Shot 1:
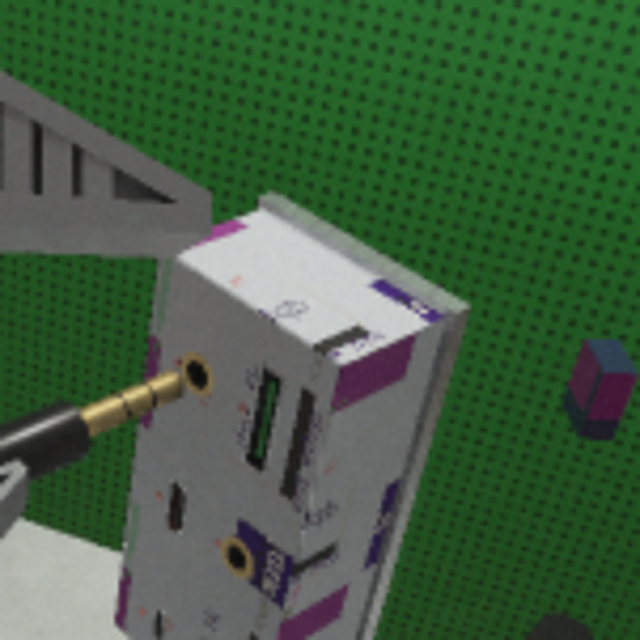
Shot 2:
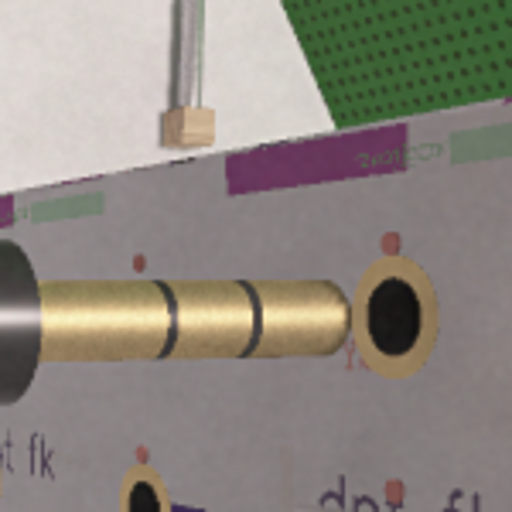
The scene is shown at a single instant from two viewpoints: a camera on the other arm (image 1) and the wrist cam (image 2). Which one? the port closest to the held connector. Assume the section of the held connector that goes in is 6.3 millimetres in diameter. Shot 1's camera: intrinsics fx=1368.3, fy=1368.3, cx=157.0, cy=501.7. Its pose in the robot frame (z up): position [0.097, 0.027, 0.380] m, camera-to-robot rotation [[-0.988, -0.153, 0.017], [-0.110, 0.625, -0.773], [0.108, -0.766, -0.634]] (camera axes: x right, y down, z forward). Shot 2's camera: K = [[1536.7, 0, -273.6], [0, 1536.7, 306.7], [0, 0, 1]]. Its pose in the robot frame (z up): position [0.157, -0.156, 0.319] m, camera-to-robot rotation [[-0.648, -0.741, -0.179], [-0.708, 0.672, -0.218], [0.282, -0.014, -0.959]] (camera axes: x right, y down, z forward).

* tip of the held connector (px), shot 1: (177, 383)
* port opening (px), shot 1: (197, 374)
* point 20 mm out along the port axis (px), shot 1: (128, 404)
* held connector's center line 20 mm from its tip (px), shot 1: (107, 413)
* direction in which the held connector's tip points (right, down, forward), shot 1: [0.74, -0.37, 0.56]
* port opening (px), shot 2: (393, 317)
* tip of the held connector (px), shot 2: (334, 317)
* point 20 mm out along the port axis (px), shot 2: (183, 319)
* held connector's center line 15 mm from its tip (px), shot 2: (173, 319)
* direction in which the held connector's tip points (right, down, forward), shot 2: [0.96, -0.01, 0.28]
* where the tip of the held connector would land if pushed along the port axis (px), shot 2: (393, 317)
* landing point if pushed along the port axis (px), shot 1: (197, 374)
